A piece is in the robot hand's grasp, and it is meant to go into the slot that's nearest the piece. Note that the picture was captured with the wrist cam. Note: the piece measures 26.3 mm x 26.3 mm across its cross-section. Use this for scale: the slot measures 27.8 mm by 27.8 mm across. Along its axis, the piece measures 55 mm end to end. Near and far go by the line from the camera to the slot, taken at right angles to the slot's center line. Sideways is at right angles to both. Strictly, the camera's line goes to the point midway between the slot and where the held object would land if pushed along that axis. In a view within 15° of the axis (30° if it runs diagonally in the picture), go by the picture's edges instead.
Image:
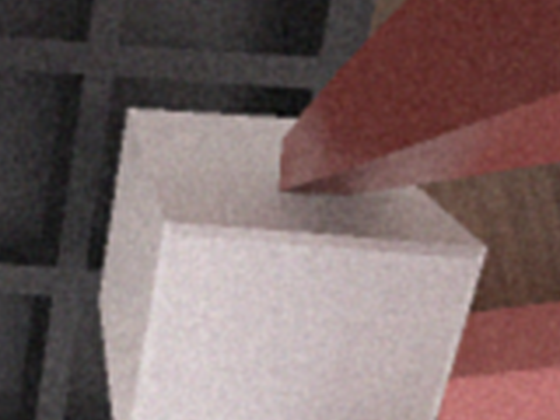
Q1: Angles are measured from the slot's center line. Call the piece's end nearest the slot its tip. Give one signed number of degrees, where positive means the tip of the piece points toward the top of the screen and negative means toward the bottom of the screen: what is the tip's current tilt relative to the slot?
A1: 9.8

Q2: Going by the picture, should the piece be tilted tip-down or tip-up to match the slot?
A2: tip-down

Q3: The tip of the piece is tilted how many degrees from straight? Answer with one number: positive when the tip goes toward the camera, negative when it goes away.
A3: -5.6°

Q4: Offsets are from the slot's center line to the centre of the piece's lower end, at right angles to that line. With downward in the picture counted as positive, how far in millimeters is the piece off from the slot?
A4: +2.7 mm

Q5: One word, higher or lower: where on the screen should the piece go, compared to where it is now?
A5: higher

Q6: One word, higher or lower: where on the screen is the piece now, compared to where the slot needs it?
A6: lower

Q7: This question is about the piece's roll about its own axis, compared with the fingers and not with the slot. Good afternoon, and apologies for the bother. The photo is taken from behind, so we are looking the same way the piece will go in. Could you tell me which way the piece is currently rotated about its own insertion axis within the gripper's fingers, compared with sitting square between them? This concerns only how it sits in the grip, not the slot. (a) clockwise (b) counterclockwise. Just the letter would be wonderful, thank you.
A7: a

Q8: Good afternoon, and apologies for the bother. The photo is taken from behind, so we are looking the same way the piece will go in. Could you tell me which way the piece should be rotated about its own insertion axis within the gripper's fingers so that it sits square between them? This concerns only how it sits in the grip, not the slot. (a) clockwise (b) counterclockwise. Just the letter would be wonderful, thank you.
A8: b
